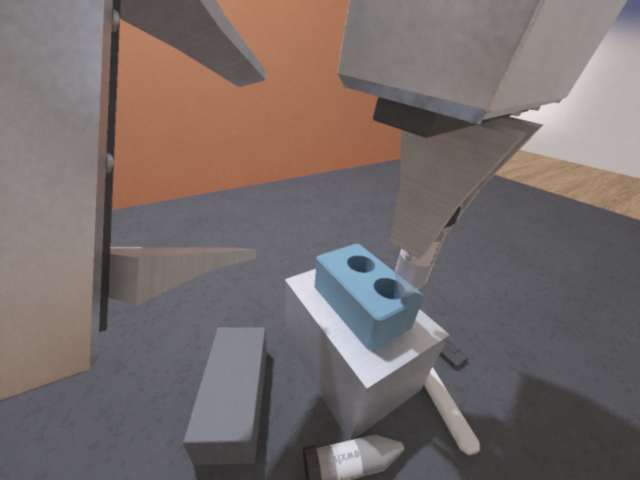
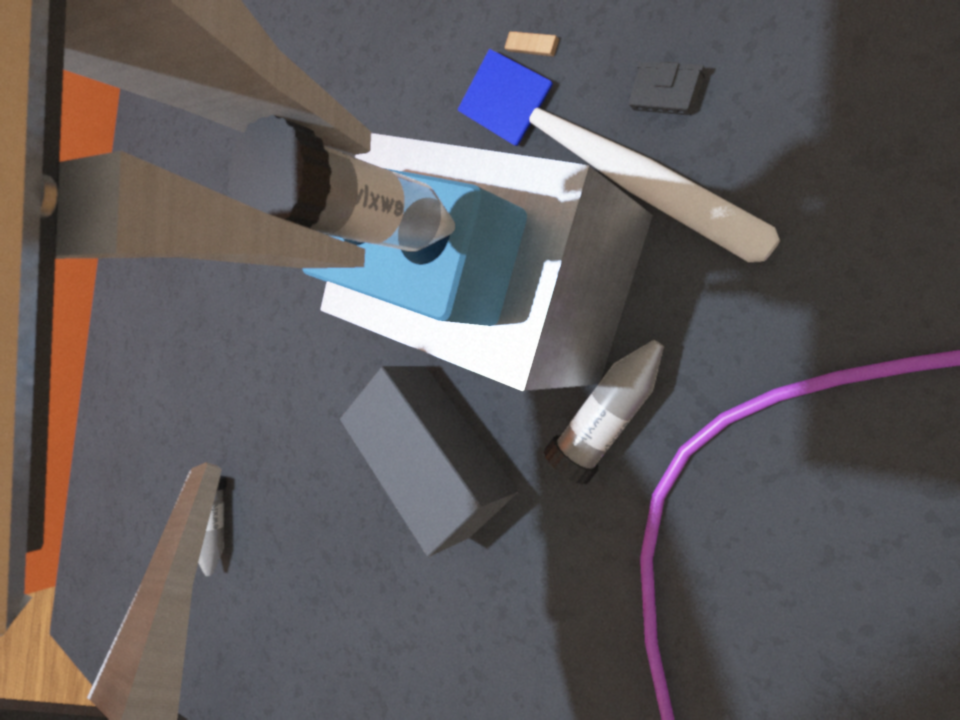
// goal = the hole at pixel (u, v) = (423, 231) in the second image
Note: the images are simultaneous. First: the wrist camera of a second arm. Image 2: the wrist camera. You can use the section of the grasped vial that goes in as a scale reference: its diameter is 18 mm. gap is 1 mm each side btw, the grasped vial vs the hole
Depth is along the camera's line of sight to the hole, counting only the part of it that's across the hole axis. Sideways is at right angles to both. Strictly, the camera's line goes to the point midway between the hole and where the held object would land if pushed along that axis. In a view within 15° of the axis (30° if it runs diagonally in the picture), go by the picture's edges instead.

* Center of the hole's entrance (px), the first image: (389, 288)
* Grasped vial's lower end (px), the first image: (404, 294)
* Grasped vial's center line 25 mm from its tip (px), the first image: (414, 263)
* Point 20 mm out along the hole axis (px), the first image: (396, 263)
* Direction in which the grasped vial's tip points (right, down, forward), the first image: [-0.04, 0.81, 0.58]
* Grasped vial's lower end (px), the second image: (448, 226)
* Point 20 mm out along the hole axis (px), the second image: (377, 216)
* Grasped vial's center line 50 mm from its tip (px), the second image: (314, 189)
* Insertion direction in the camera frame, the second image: [0.54, 0.00, 0.84]
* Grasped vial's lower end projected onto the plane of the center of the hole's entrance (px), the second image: (450, 227)
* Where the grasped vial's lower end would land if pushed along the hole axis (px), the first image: (403, 296)

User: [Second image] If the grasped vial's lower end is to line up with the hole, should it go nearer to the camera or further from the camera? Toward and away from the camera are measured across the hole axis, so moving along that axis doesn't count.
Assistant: Further

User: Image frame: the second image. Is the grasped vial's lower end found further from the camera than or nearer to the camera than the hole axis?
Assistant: Nearer

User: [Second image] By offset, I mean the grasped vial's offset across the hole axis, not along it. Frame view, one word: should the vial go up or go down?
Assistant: down

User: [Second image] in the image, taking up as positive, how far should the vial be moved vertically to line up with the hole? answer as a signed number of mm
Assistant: -4 mm

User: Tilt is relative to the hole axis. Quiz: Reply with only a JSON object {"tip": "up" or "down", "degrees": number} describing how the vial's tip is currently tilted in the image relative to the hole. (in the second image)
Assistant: {"tip": "up", "degrees": 2}

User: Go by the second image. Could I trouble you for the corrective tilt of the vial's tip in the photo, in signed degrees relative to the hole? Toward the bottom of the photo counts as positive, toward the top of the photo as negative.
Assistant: +2°

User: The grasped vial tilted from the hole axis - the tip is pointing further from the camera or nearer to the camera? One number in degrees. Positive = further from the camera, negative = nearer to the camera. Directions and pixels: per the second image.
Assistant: 1

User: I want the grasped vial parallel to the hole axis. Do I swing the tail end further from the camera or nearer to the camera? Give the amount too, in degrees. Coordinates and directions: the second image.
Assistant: Further, 1°
